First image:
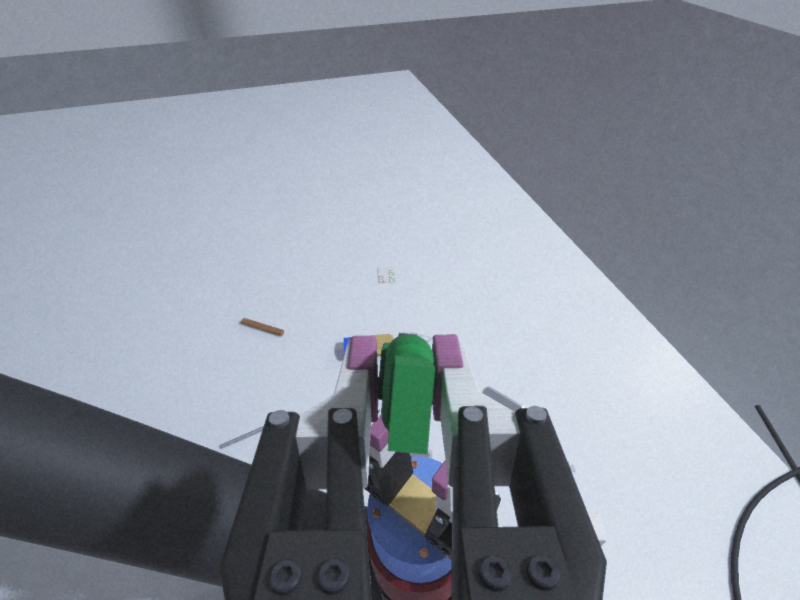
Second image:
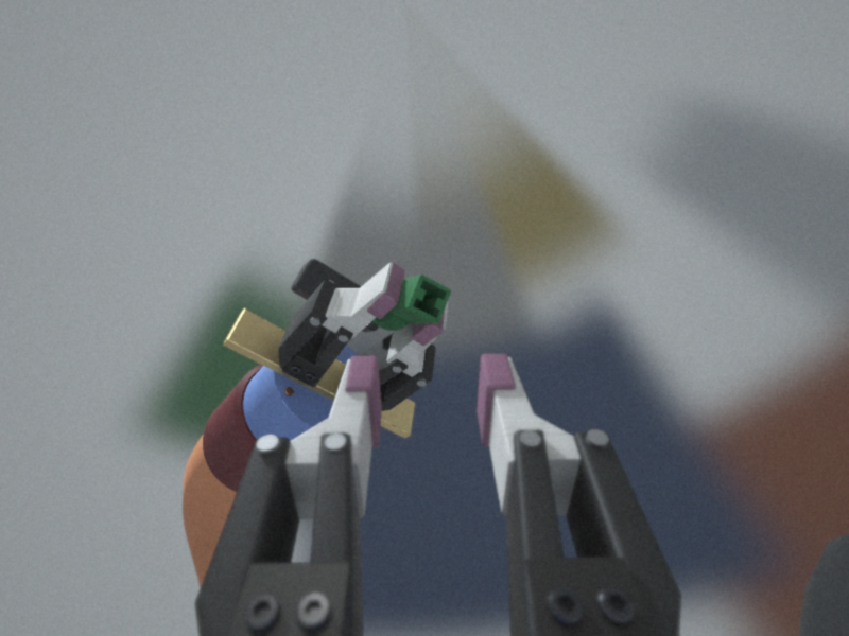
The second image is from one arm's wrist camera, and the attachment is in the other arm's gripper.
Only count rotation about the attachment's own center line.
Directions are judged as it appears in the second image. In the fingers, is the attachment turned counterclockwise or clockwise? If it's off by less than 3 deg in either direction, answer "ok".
counterclockwise

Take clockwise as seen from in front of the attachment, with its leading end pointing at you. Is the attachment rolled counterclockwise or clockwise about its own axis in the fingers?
counterclockwise

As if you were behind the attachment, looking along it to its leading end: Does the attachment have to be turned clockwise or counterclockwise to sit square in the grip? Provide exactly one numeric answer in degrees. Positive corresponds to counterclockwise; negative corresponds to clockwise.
6
